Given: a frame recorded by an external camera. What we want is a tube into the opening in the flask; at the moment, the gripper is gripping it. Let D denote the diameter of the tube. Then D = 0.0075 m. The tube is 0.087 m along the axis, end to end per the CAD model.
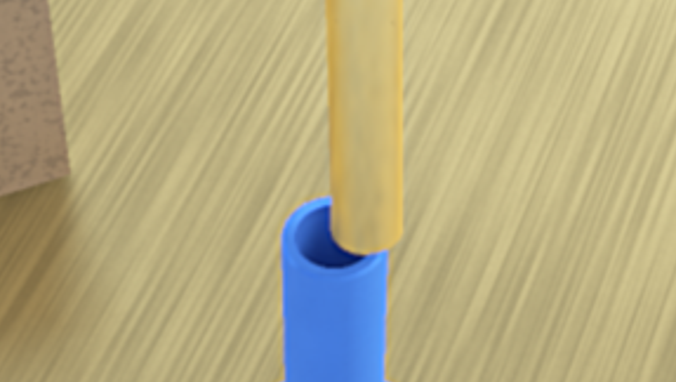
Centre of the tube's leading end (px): [367, 228]
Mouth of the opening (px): [334, 236]
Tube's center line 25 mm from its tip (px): [364, 41]
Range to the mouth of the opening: 23.3 cm
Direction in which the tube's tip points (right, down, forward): [-0.02, 0.81, 0.58]
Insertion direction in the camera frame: [-0.04, 0.72, 0.69]
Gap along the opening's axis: 0.32 cm
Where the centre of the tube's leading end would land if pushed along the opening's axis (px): [366, 247]
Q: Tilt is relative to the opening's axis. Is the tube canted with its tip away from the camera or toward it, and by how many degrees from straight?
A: Tip toward the camera, 8°
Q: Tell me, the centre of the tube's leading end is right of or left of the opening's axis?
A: Right
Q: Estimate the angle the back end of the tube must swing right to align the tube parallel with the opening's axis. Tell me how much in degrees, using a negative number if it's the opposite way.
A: +1
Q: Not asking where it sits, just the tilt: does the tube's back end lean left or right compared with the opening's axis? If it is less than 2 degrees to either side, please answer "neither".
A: neither
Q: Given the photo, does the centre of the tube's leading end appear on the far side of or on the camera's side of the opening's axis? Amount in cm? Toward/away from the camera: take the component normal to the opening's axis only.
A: Camera's side, 0.14 cm
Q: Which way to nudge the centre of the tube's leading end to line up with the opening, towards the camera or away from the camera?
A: Away
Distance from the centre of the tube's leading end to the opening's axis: 0.37 cm
